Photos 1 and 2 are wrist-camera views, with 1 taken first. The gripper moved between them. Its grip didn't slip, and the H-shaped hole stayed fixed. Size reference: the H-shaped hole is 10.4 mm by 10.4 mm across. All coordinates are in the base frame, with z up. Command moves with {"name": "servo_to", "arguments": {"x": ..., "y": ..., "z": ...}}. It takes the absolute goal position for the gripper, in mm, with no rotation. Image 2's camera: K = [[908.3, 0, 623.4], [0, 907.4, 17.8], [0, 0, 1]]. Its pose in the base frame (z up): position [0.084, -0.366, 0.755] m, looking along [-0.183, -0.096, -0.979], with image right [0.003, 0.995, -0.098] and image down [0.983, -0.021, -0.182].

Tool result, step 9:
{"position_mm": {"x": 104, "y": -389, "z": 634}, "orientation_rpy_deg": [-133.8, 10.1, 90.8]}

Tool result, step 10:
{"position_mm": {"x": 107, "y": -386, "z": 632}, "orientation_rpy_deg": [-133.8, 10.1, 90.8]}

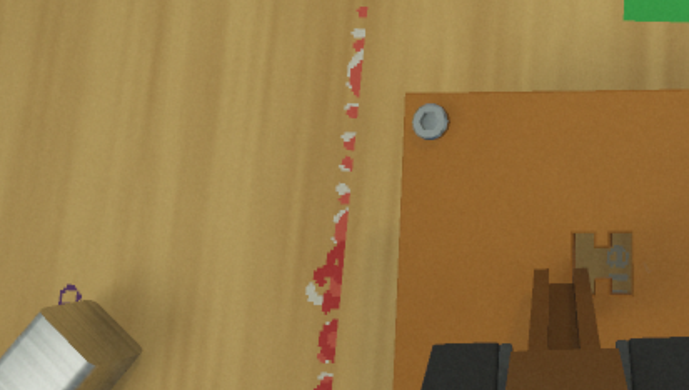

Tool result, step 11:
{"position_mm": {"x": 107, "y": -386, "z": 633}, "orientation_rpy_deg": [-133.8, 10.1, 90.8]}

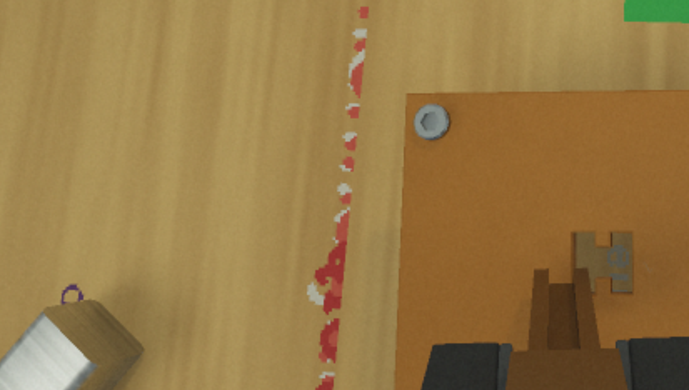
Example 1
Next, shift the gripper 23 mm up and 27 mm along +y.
{"name": "servo_to", "arguments": {"x": 107, "y": -359, "z": 656}}
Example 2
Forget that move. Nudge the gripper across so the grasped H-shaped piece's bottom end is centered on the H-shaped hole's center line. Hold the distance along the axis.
{"name": "servo_to", "arguments": {"x": 102, "y": -379, "z": 633}}
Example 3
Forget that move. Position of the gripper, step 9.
{"x": 104, "y": -389, "z": 634}
